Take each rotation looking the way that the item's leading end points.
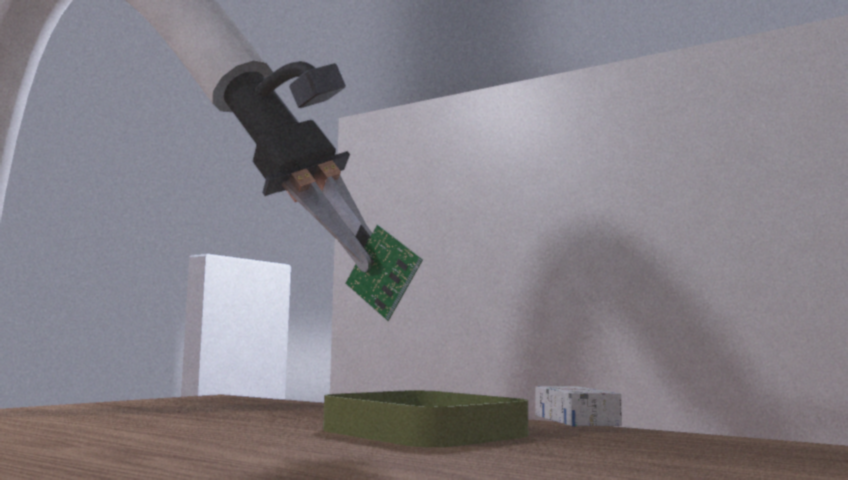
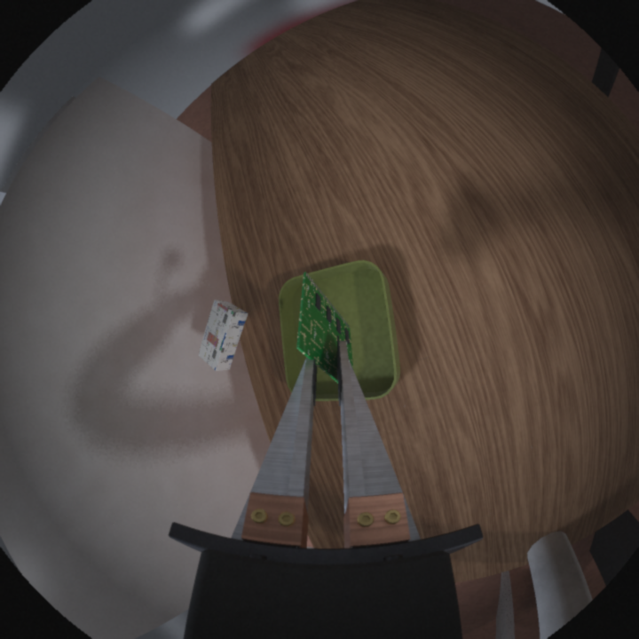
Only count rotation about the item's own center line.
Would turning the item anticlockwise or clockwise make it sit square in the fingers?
clockwise

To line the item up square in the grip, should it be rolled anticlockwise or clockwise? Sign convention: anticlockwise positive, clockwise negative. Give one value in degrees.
-30

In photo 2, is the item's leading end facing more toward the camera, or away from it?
away
